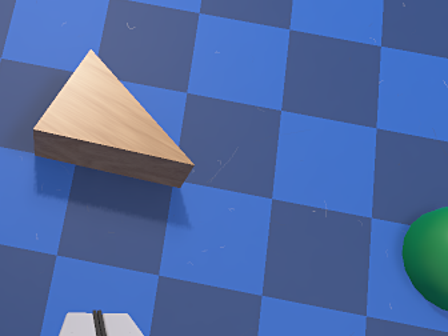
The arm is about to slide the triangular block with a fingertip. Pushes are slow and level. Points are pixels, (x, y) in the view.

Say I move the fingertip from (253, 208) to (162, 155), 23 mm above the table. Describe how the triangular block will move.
It slides along with almost no turn.
